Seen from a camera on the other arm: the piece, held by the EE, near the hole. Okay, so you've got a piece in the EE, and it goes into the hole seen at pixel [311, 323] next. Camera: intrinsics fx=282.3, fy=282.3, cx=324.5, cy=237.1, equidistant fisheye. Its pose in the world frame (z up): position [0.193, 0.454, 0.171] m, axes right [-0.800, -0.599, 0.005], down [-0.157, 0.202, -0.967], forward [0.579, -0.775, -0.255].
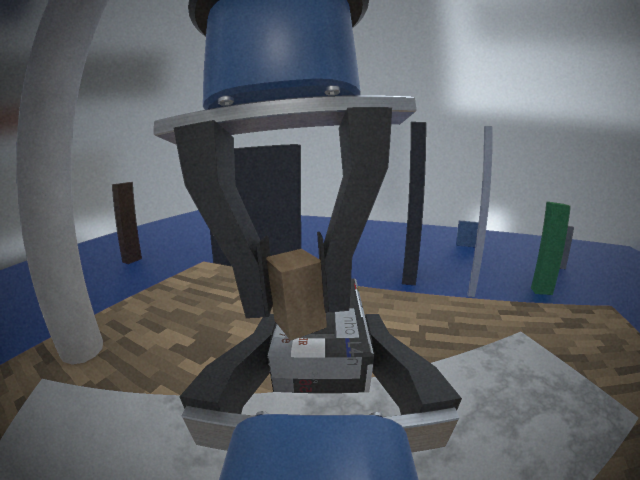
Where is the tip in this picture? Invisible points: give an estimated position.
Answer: (299, 325)

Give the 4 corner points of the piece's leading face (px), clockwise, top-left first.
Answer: (276, 322), (307, 312), (324, 328), (291, 340)

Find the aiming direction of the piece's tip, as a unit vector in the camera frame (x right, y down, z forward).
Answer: [0.05, 0.95, 0.30]

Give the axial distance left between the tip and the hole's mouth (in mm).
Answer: 12 mm

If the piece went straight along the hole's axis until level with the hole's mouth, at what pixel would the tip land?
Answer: (301, 349)

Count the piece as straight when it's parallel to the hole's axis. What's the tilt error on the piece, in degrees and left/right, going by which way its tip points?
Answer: 3° right

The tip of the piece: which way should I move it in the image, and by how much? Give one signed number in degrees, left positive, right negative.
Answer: 3°

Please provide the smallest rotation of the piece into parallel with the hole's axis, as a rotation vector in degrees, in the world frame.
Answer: [3, -2, 0]

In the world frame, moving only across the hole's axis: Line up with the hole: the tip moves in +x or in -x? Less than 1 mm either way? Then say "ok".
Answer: +x

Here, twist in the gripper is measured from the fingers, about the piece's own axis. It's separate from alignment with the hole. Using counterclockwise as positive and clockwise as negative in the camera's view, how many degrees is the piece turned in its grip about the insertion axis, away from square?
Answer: +27°

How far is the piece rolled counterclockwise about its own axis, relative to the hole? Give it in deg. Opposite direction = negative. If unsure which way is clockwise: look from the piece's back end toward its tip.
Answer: 31

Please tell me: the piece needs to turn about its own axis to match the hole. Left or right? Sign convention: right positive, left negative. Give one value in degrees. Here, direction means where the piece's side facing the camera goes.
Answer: -31

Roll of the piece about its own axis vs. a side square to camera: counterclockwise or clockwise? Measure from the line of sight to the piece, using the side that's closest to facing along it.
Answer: counterclockwise

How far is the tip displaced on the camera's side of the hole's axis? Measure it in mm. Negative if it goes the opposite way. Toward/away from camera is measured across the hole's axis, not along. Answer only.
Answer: 19

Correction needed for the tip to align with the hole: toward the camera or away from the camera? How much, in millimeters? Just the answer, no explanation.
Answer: away, 19 mm
